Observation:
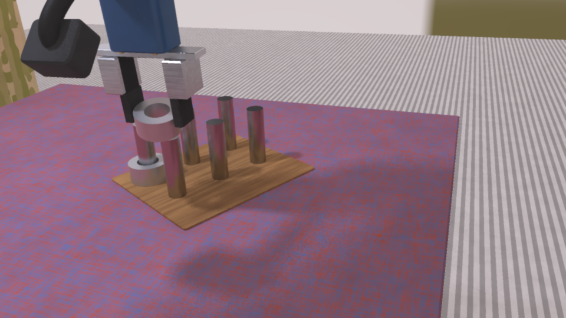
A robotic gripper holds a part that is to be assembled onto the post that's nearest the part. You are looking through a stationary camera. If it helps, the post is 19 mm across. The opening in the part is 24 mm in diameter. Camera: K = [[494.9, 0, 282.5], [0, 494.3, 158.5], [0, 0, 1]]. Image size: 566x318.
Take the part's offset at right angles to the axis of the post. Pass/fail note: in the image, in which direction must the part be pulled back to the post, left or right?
Right
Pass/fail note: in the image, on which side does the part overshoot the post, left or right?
Left
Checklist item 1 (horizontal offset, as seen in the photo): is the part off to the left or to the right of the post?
Left
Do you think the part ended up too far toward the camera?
Yes
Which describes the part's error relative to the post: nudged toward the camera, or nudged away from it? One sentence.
It's nudged toward the camera.
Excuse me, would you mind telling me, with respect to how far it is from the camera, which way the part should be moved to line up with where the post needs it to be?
Farther from the camera
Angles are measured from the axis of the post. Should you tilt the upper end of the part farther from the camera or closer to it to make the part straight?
farther
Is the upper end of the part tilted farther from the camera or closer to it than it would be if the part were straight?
closer
